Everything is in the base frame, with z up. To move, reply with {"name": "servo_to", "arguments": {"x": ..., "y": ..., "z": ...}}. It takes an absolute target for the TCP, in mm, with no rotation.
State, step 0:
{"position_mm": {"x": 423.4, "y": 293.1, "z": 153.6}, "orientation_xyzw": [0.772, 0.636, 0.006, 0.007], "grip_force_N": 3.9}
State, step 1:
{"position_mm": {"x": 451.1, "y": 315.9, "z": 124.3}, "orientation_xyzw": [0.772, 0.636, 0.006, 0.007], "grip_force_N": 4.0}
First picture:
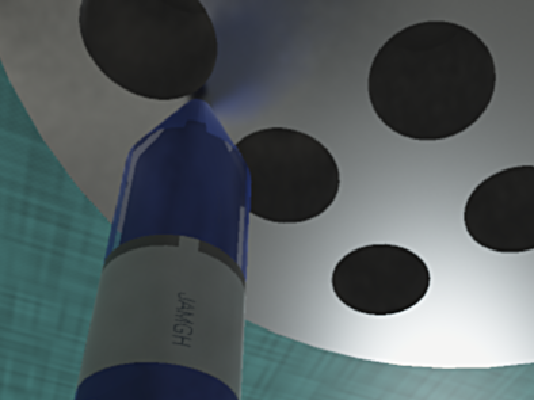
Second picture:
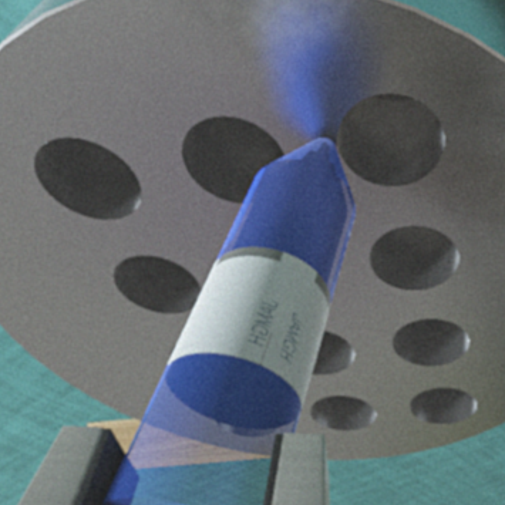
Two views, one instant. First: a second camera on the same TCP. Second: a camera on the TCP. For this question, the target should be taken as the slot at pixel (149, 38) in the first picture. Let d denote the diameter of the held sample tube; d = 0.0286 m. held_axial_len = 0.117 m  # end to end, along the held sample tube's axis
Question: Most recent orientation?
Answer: [0.772, 0.636, 0.006, 0.007]

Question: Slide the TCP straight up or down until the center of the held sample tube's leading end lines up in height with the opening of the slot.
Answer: {"name": "servo_to", "arguments": {"x": 451.1, "y": 315.9, "z": 121.5}}
